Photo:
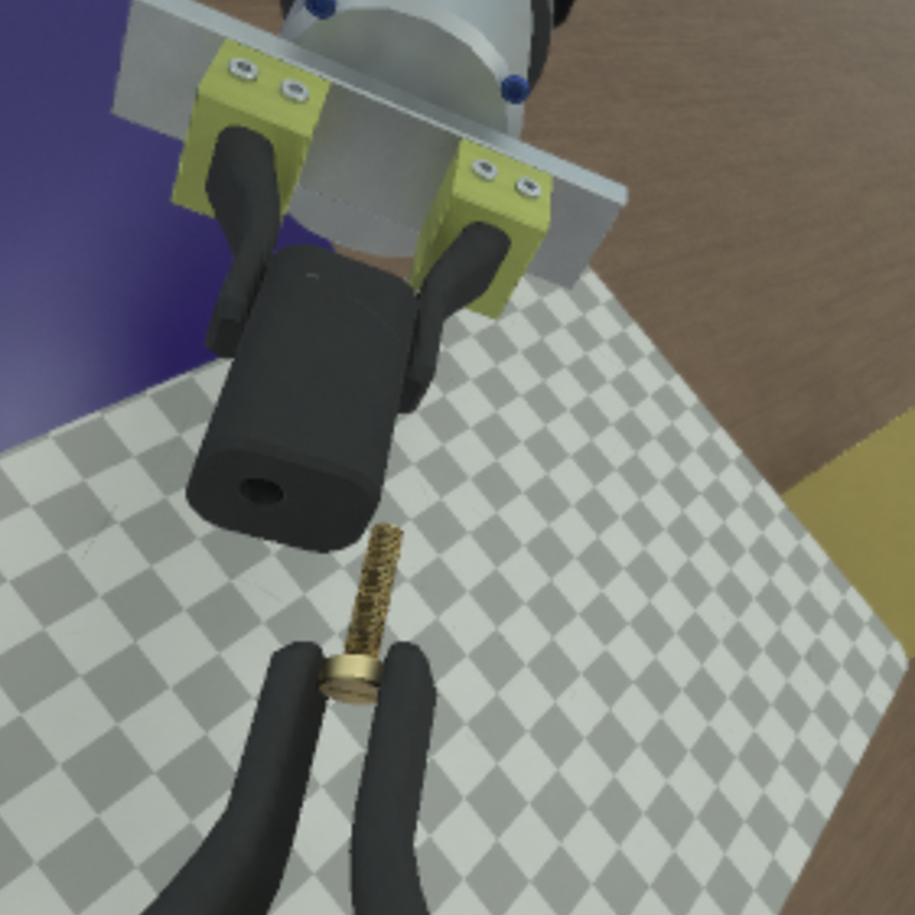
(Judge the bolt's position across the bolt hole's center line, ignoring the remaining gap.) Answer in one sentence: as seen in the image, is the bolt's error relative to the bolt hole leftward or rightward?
Its error is rightward.

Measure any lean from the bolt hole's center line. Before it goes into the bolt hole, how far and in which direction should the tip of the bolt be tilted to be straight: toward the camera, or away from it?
8° away from the camera

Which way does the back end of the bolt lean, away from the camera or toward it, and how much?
Away from the camera, 8 degrees.
